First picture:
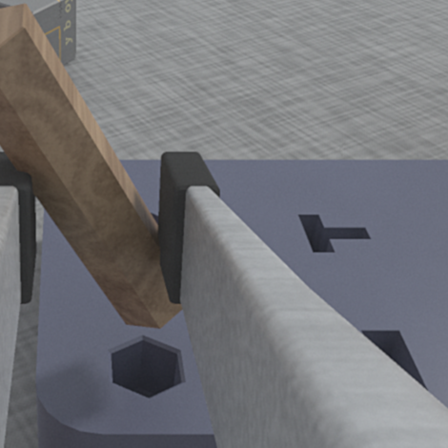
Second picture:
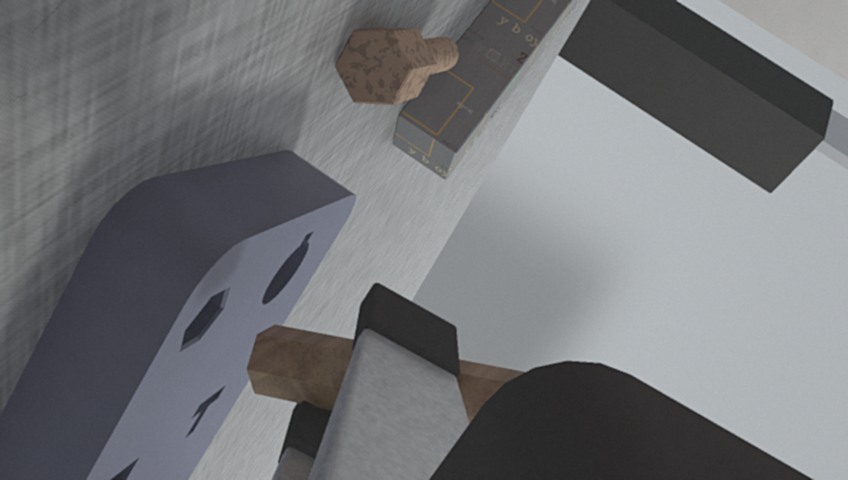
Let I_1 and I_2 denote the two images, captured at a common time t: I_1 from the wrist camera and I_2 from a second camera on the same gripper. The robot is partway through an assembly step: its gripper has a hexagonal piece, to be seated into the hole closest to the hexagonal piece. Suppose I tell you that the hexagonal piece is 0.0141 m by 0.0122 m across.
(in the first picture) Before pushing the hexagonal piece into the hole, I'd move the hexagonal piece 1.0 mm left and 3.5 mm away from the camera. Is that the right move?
No. That move goes the wrong way. Tilt the hexagonal piece's rear end 26 deg right and 9 deg away from the camera, pivoting on its tip. Shift the hexagonal piece 1.0 mm left and 3.5 mm towards the camera. Then push it straight in.
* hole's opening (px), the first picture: (145, 365)
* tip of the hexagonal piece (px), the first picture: (156, 299)
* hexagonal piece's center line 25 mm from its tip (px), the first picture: (94, 202)
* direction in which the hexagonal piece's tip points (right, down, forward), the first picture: [0.46, 0.67, 0.58]
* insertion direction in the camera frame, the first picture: [0.00, 0.80, 0.59]
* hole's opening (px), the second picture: (205, 319)
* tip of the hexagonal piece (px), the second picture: (263, 358)
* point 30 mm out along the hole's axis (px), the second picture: (330, 409)
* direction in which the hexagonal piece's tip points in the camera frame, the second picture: [-0.95, -0.14, 0.28]
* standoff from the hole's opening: 13.2 mm
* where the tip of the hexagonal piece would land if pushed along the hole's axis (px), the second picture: (210, 320)
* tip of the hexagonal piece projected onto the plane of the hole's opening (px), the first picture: (152, 352)
